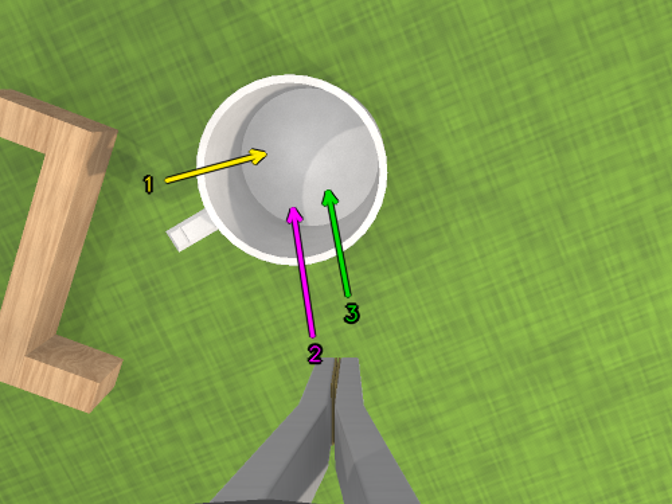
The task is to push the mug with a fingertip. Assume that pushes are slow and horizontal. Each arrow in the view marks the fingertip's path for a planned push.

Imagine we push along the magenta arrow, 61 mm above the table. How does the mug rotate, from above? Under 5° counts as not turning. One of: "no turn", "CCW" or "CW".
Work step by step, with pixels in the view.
The push goes from (312, 335) to (293, 209).
In the view, it goes mostly up.
The center of mass is at (294, 168). Projected to the push's height, it's at (286, 174).
The push's line passes through the center of mass.
Pushing up, through the center of mass, slides it with almost no turn.
Answer: no turn
